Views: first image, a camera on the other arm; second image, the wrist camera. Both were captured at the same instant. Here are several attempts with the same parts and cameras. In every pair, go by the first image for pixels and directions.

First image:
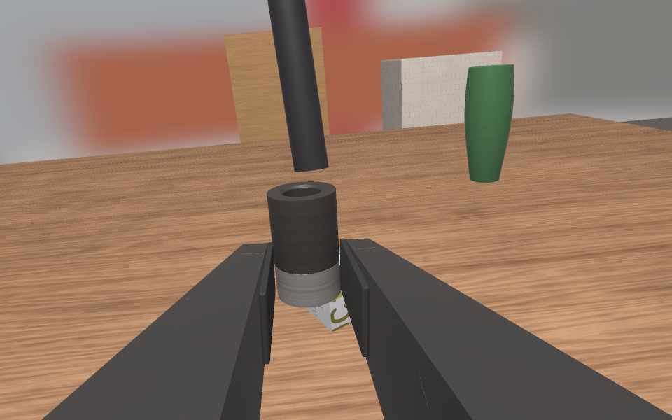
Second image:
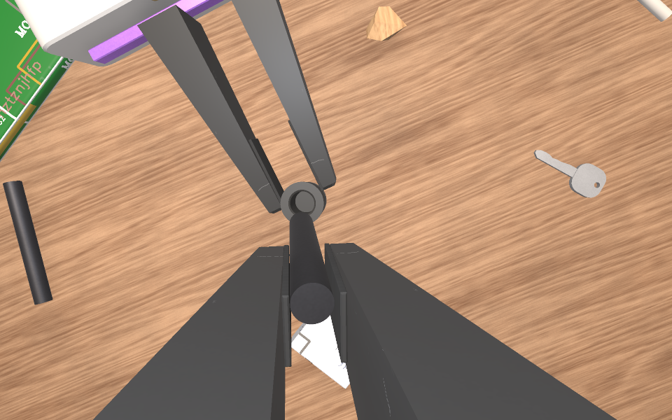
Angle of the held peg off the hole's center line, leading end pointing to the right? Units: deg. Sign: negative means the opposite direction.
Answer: 4
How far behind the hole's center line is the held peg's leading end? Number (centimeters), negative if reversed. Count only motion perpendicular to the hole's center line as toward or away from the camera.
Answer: 0.8

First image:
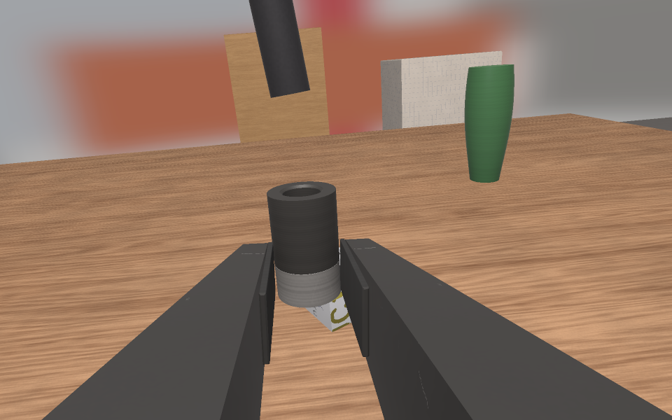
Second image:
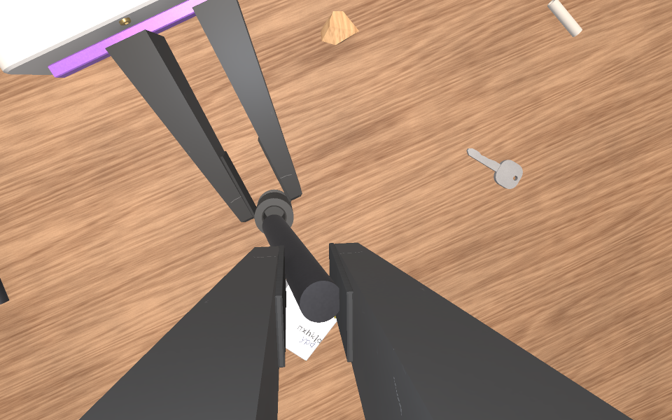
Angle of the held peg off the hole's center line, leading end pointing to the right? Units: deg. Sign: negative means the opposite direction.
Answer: 7
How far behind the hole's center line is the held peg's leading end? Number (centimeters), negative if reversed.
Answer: -0.2
